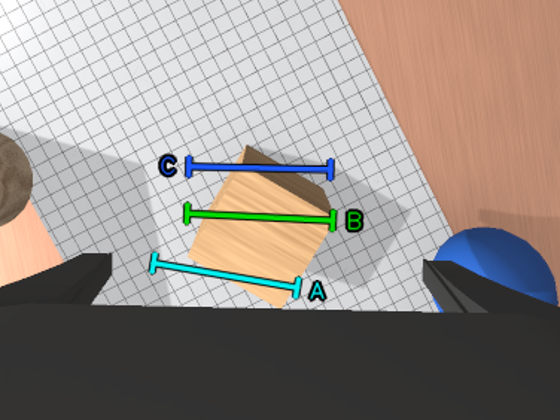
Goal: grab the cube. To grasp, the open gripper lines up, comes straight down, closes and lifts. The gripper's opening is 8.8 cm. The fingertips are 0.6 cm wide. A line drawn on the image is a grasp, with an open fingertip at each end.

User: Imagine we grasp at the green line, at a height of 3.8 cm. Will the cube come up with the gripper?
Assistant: Yes.
